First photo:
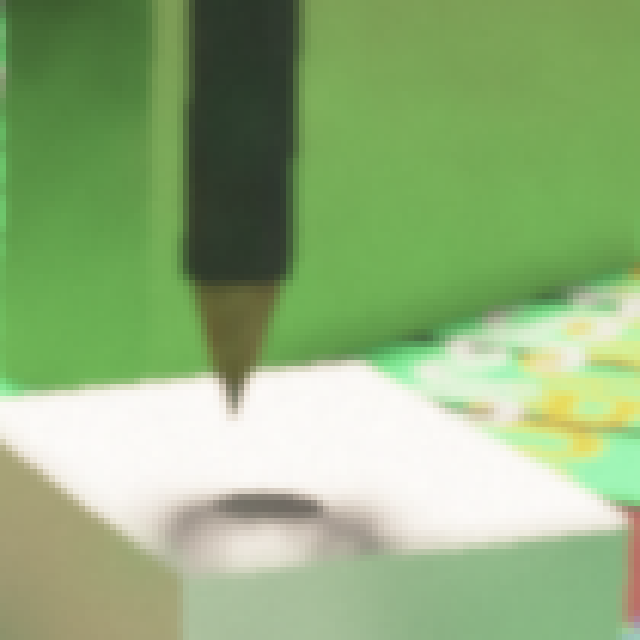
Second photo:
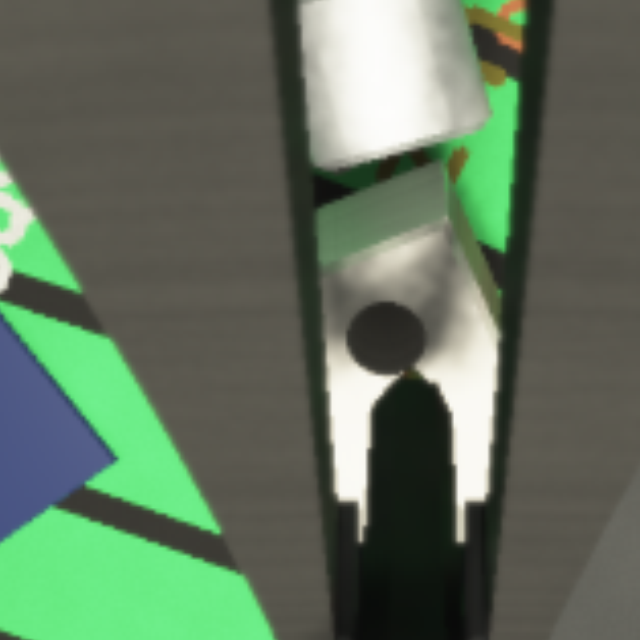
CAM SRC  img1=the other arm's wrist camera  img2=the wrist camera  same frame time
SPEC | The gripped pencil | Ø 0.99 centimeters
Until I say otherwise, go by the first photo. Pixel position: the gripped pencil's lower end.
(232, 420)

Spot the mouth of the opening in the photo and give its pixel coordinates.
(268, 504)

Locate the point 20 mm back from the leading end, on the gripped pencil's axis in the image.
(238, 198)

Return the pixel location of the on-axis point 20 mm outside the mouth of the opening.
(275, 287)

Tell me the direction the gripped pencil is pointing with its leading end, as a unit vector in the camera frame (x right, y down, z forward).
[0.02, 0.98, 0.20]

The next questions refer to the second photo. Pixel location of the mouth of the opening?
(386, 339)

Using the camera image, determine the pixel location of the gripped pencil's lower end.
(411, 370)

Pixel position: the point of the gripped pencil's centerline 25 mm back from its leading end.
(411, 454)

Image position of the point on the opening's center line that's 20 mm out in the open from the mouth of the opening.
(384, 384)

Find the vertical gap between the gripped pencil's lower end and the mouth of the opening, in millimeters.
7.1 mm

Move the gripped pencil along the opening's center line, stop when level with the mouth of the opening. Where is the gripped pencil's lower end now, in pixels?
(411, 354)

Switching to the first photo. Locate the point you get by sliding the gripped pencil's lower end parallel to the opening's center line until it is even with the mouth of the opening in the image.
(230, 495)

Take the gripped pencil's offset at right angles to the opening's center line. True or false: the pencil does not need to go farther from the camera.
True

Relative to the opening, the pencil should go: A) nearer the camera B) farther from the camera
A

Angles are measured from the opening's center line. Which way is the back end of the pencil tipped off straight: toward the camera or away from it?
The back end is tipped away from the camera.

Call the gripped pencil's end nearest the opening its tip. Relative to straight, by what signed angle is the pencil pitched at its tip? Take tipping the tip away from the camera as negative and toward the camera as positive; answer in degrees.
+5.7°

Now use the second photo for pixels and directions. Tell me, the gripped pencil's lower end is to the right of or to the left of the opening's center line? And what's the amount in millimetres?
Right, 3.3 mm

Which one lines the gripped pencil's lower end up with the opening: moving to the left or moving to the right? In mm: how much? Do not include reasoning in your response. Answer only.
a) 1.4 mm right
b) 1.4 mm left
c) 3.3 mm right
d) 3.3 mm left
d
